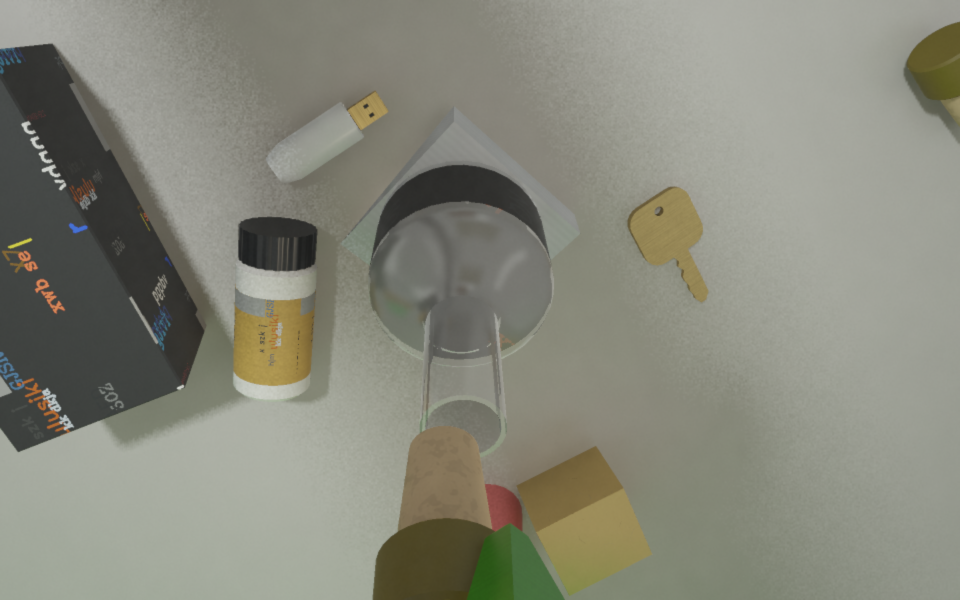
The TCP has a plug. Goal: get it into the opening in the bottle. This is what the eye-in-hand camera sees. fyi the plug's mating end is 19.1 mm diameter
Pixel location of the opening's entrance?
(463, 428)

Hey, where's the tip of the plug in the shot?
(443, 451)

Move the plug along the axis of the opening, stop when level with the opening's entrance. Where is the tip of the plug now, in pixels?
(444, 396)

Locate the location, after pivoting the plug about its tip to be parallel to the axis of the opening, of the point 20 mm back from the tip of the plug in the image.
(442, 521)

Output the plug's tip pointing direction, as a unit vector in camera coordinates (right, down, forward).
[-0.04, -0.55, 0.84]

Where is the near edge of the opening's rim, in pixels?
(463, 399)

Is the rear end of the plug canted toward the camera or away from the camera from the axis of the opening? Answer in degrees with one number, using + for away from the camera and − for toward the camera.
0

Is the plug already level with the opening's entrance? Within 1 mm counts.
No

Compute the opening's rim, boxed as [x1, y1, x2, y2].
[425, 399, 501, 456]

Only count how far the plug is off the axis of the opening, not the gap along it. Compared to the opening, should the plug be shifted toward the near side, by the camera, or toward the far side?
Toward the far side, 11.0 mm.

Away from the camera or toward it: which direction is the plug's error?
Toward the camera.

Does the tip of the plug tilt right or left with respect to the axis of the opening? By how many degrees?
1° left

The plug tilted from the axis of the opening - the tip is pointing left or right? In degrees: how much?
1° left

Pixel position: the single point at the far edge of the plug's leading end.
(444, 476)
